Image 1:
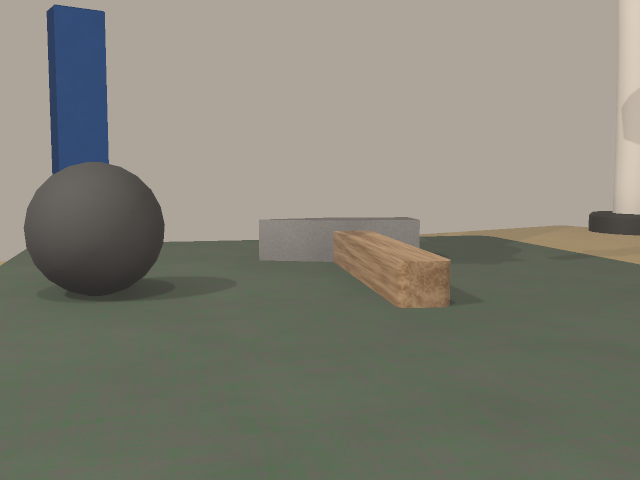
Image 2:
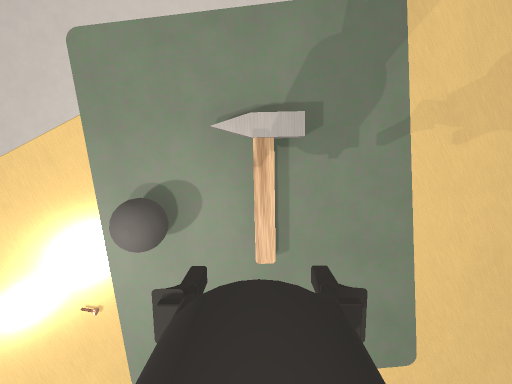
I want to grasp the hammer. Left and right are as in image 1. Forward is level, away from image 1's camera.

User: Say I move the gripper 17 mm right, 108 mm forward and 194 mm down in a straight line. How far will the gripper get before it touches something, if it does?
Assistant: About 190 mm
